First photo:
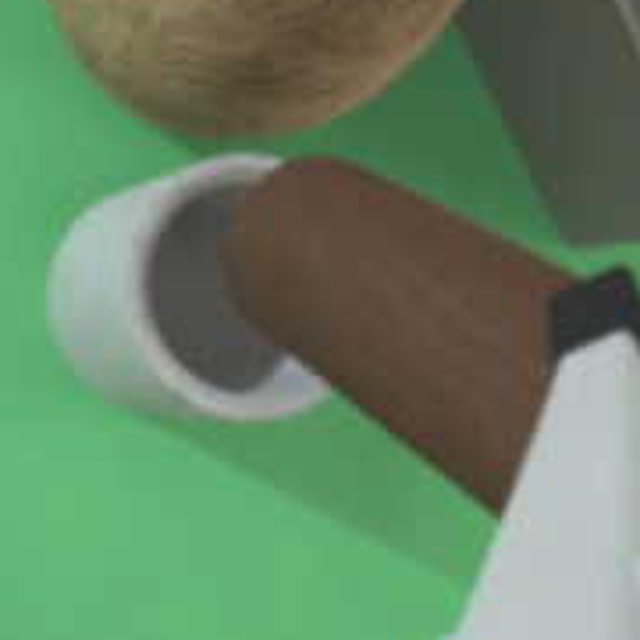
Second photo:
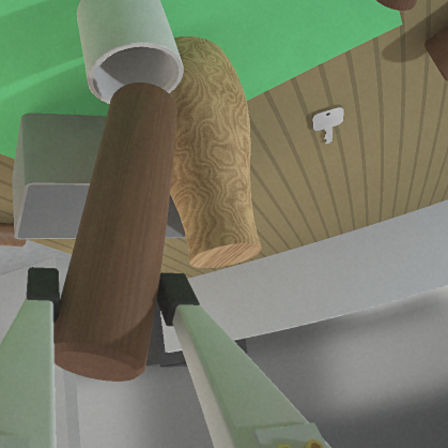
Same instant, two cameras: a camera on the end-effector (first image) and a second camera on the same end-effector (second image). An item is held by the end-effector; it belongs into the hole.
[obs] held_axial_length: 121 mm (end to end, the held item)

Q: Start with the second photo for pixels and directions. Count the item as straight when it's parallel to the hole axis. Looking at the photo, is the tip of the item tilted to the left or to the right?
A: To the right.

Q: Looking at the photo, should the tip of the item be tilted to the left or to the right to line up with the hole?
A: To the left.

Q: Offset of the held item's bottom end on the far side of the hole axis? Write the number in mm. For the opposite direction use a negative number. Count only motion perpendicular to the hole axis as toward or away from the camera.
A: 7.1

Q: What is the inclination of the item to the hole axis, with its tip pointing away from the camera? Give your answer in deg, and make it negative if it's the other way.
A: 16

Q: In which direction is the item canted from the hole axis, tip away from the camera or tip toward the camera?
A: away
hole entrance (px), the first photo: [256, 287]
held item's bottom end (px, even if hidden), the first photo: [306, 246]
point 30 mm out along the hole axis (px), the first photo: [335, 277]
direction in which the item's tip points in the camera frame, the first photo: [-0.56, -0.35, 0.75]
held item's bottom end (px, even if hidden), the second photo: [143, 107]
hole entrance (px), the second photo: [136, 77]
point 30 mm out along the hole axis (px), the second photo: [148, 130]
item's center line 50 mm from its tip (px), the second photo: [130, 189]
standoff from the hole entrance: 12.4 mm
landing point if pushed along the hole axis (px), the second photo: [139, 86]
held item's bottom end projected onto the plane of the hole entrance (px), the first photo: [275, 252]

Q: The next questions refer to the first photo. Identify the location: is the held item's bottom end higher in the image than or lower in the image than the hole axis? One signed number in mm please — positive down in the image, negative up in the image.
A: -5.5

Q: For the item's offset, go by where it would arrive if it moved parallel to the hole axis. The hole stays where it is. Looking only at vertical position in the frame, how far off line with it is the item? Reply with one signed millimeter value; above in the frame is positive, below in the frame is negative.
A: +5.5 mm
